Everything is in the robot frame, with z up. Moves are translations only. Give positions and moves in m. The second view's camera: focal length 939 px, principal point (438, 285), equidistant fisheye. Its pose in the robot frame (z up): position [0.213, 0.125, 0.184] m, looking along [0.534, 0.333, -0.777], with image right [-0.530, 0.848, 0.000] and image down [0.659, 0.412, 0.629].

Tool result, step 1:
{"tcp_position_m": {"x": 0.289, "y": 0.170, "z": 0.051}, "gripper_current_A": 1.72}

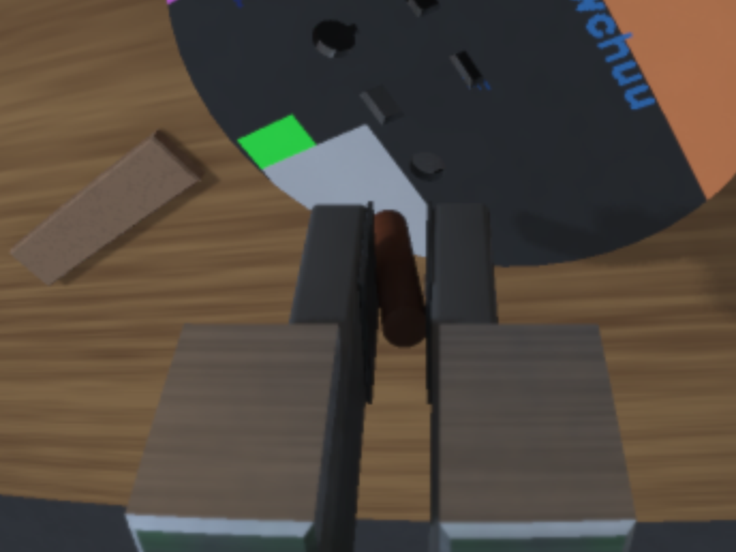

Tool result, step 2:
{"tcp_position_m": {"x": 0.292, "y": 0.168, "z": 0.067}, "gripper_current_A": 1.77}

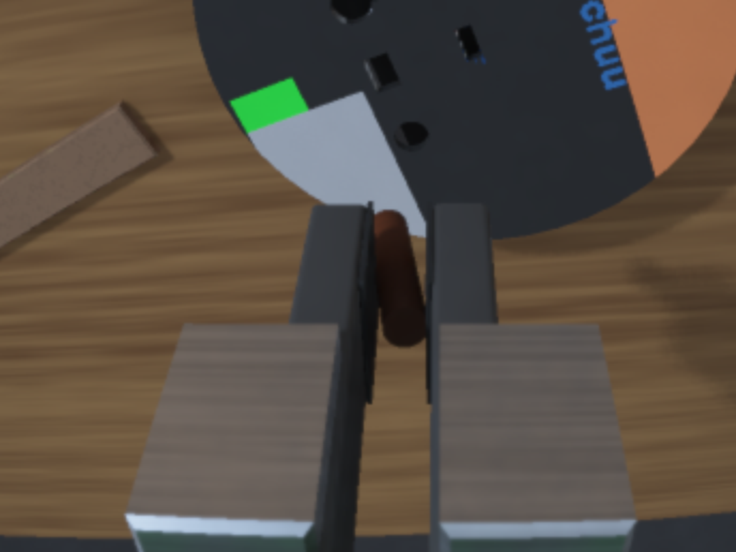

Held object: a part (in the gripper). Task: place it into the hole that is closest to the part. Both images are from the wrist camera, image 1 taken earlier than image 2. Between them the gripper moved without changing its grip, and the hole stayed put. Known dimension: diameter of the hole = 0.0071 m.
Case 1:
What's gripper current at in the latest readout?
1.77 A

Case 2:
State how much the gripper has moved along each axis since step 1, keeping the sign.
{"x": 0.003, "y": -0.002, "z": 0.016}

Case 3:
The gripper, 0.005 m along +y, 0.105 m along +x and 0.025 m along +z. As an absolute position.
{"x": 0.397, "y": 0.173, "z": 0.092}

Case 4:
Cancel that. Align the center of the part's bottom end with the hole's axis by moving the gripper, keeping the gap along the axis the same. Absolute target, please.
{"x": 0.291, "y": 0.171, "z": 0.067}
